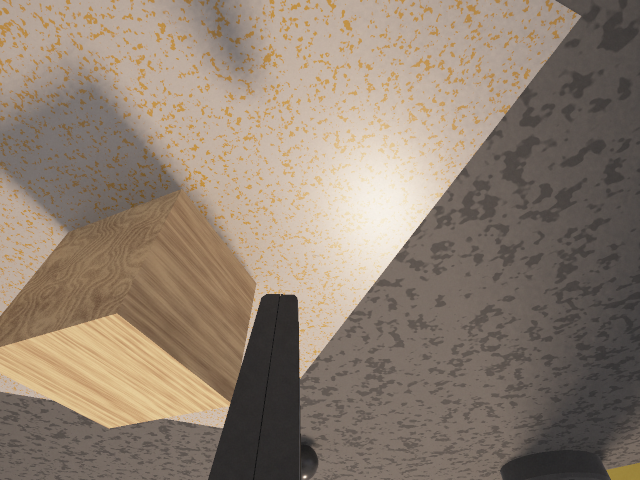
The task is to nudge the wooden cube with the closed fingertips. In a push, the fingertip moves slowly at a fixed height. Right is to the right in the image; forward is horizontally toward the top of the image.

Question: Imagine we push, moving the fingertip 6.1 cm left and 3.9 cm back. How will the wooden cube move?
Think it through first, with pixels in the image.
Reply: The push goes from (281, 301) to (115, 370).
In the image, it goes mostly left.
The center of mass is at (144, 311). Projected to the push's height, it's at (118, 369).
The push's line passes through the center of mass.
Pushing left, through the center of mass, slides it with almost no turn.
Answer: It slides along with almost no turn.

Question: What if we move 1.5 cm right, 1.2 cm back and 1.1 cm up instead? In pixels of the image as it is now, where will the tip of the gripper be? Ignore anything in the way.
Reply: (336, 358)

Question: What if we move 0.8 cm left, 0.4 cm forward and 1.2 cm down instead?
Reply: (255, 259)
